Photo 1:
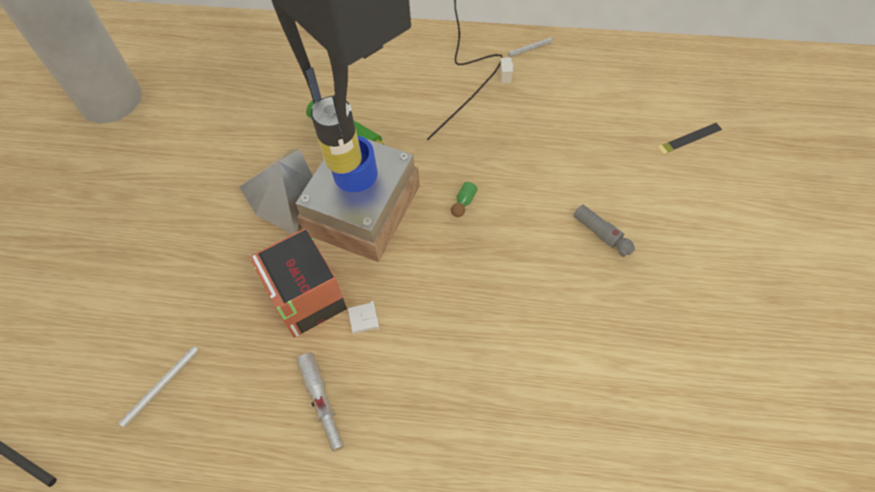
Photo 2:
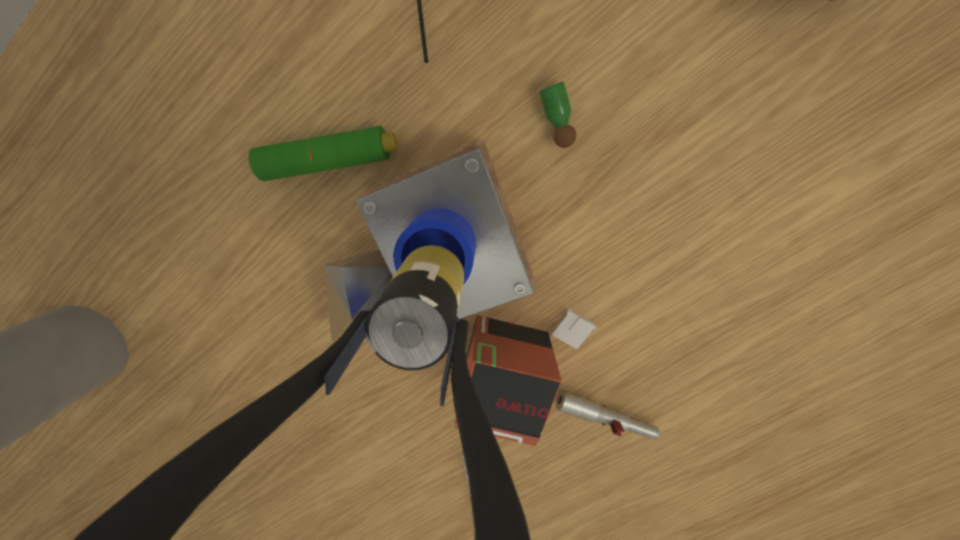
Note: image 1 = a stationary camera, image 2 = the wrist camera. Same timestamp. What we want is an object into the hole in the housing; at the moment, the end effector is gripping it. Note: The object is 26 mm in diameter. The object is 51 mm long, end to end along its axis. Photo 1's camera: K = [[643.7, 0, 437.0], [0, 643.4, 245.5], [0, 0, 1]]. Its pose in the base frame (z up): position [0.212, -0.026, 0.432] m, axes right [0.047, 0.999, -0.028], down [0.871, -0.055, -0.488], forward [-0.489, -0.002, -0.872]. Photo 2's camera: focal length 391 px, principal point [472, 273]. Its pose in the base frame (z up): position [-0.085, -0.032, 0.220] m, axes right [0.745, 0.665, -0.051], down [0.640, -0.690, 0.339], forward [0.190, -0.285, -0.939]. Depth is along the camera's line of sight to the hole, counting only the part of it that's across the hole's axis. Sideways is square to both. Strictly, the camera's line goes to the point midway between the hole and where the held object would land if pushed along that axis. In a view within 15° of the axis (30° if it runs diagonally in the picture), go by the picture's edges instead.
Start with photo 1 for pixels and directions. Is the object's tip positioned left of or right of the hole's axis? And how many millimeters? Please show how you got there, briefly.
Leading end at [343, 158], hole at [350, 153]
Gap along the axis ≈ 0.2 mm
Pushed straight in, it lands at [343, 158]
Its miss has a component of 8.6 px left
Scale that way ≈ 1.42 px/mm
Offset = 8.6 / 1.42 = 6.1 mm
=> left, 6.1 mm
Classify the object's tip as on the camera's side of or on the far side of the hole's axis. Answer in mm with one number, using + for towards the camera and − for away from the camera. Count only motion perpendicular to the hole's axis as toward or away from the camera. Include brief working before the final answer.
Photo 1: leading end at [343, 158], hole at [350, 153]
Photo 2: leading end at [432, 275], hole at [433, 259]
Let g be the gap along the axis, d the offset away from photo 1's camera, and s the offset to the right in photo 1
s ≈ -6.0 mm
In photo 1 it looks -2.4 mm out along the axis: 0.62 g + 0.78 d + 0.01 s = -2.4
In photo 2 it looks 2.8 mm across the axis (right is positive): -1.0 d + 0.06 s = 2.8
Solving: g = 0.2 mm, d = -3.2 mm
=> +3.2
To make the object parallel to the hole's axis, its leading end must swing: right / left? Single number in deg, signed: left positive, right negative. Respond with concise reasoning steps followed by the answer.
Leading end at [343, 158]
50 mm back along its center line: [330, 111]
If it were straight, that would be at [330, 111]
The difference has a component of 0.0 px right
At about 1.58 px/mm, that's 0.0 / 1.58 = 0.0 mm
Its tail end leans asin(0.0 / 50) = 0° that way
=> 0
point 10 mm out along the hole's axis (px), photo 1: [348, 144]
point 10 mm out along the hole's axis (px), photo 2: [429, 267]
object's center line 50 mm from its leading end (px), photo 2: [408, 333]
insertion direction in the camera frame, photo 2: [0.05, -0.34, 0.94]
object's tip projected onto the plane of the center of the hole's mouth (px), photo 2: [433, 275]
